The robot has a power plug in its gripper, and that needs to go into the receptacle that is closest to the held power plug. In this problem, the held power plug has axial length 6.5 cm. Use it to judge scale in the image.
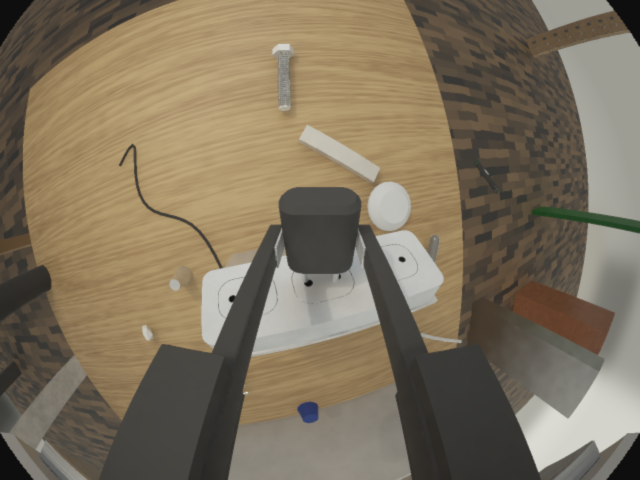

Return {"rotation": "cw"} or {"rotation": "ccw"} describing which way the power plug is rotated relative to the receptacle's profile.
{"rotation": "cw"}
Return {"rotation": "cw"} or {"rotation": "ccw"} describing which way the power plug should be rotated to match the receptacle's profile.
{"rotation": "ccw"}
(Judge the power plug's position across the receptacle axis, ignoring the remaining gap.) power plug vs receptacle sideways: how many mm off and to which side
1.8 mm, left
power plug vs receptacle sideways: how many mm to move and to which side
1.8 mm, right
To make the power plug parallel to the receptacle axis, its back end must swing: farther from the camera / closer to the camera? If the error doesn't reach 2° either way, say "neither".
neither
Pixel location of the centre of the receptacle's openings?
(322, 279)
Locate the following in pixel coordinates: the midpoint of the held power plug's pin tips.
(320, 280)
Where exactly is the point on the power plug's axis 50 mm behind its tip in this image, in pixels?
(320, 220)
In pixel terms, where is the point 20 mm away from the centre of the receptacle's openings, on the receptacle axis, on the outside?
(323, 260)
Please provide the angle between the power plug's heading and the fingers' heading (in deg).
69.9°
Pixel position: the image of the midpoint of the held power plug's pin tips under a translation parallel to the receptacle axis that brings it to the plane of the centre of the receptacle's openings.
(320, 281)
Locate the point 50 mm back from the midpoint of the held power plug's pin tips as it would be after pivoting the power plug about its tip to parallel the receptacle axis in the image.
(320, 220)
